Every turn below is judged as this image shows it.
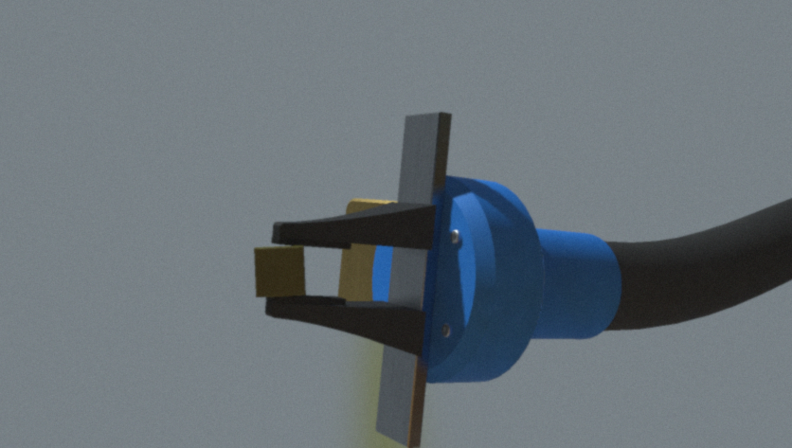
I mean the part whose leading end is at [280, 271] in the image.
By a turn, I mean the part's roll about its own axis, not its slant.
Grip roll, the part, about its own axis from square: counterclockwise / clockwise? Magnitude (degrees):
Counterclockwise, 8°

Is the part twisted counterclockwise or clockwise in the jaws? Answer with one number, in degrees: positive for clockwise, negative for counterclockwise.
-8
